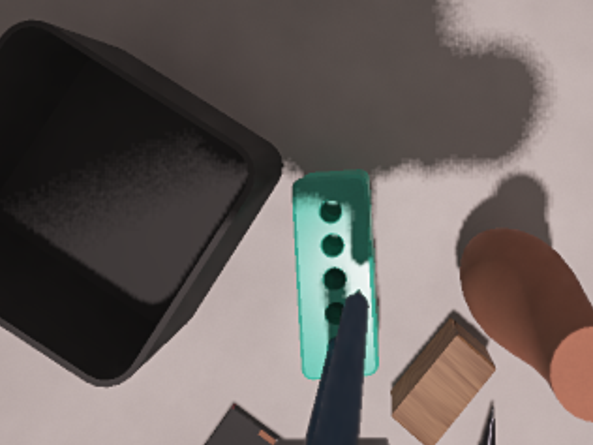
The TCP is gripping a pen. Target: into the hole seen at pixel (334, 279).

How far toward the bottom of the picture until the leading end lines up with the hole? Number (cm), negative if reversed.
0.09
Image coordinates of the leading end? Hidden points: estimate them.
[358, 289]
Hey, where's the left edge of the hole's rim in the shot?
[323, 279]
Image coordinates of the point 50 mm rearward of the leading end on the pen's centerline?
[351, 340]
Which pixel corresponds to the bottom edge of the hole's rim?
[334, 290]
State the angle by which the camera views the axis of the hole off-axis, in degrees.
15 deg
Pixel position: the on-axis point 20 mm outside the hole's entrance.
[329, 293]
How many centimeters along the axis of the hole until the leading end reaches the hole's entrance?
Hard to tell at this size: probably 0.70 to 3.10 cm. A closer look would help.
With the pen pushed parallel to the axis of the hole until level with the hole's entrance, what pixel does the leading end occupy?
[360, 277]
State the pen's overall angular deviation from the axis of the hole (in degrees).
0 deg
